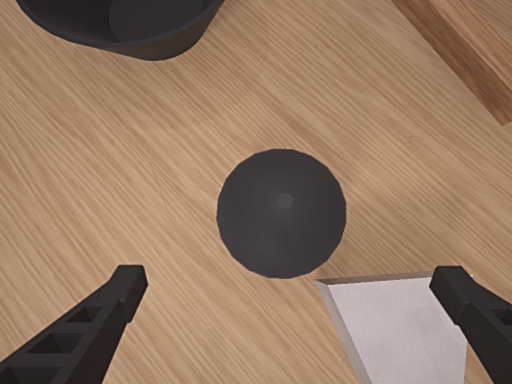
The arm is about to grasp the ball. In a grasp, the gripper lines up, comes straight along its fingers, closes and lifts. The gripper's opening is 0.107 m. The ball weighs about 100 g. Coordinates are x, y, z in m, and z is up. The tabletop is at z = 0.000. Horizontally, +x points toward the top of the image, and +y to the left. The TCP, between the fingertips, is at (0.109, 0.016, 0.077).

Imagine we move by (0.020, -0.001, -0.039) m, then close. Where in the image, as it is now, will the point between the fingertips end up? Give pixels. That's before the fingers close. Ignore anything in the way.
(282, 231)

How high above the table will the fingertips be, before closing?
0.038 m

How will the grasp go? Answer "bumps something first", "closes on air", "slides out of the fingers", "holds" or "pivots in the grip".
holds
